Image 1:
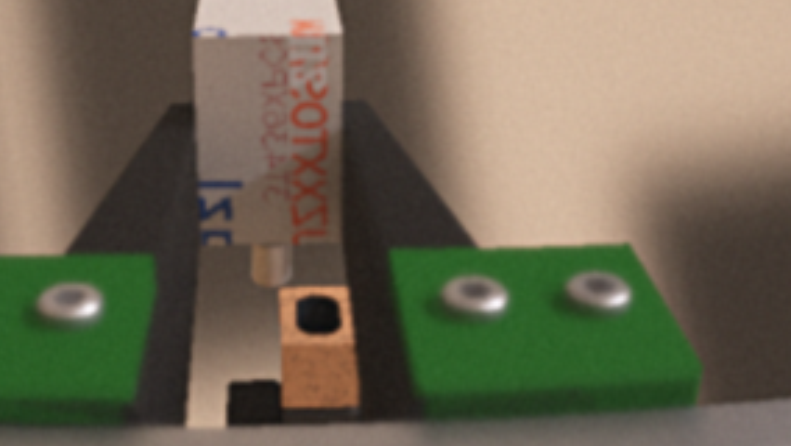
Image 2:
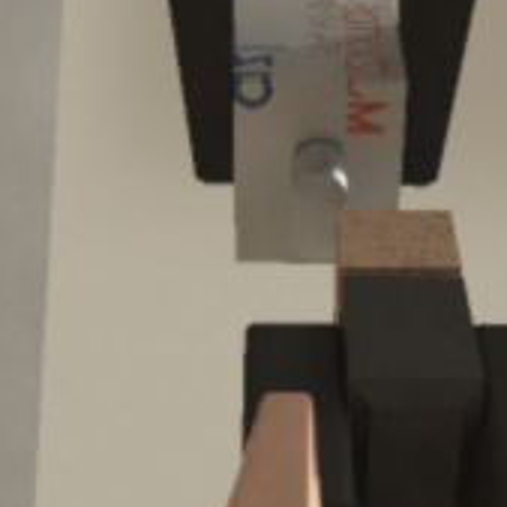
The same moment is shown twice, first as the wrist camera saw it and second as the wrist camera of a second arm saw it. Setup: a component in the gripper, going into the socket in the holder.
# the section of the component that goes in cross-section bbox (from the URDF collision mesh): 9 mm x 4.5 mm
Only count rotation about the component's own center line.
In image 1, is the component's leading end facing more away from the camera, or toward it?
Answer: away

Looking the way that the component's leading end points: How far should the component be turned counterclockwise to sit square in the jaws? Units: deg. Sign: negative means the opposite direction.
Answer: 0

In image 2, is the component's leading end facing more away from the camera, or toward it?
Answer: toward

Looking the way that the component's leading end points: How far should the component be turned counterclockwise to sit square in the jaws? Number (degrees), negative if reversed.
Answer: 0
